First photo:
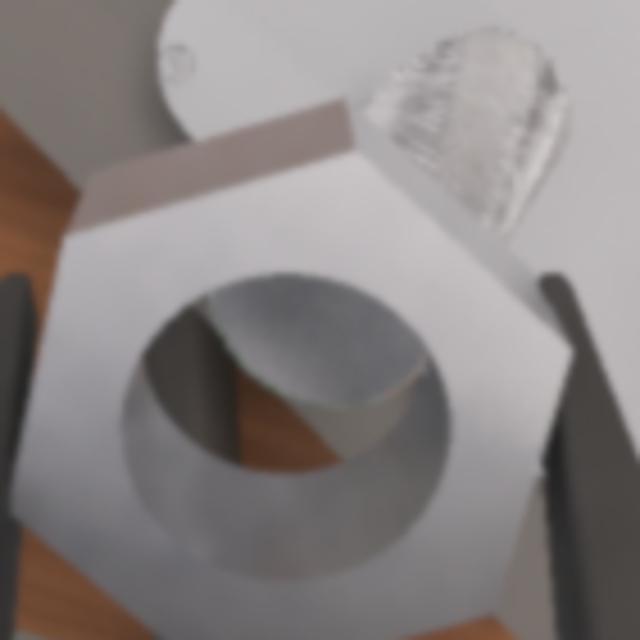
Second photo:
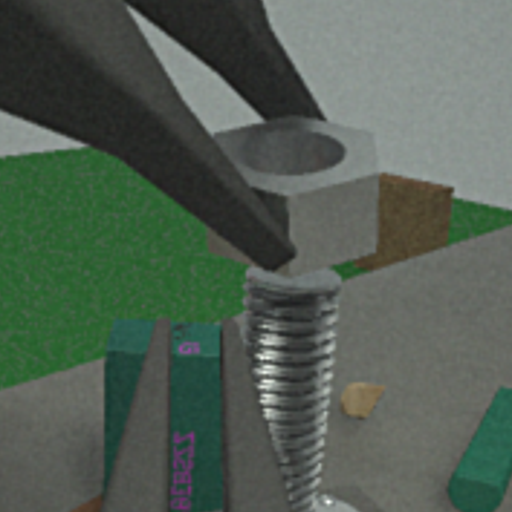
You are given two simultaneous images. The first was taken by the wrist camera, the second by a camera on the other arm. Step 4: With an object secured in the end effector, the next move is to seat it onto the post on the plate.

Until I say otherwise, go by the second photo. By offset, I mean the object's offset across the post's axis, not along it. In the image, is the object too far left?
Yes
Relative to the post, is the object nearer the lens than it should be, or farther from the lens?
Farther
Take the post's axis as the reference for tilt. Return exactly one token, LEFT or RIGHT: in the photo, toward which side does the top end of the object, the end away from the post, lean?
LEFT
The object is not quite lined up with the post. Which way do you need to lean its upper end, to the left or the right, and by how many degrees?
To the right, 5°
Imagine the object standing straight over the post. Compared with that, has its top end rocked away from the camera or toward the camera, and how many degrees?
Toward the camera, 16 degrees.
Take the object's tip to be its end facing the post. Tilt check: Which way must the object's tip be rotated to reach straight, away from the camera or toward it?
The tip must be rotated 16° toward the camera.
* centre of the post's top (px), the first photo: (324, 293)
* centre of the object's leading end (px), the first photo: (284, 341)
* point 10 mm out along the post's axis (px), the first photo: (287, 333)
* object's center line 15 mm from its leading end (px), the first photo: (286, 419)
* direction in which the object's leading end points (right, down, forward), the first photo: [-0.01, -0.26, 0.97]
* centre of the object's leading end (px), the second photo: (293, 229)
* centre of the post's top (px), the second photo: (293, 273)
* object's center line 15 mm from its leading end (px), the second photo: (291, 161)
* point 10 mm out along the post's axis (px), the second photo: (297, 225)
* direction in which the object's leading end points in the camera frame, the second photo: [0.07, 0.84, 0.54]
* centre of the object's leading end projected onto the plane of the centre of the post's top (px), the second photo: (290, 271)
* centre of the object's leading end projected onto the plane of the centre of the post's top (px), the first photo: (316, 304)
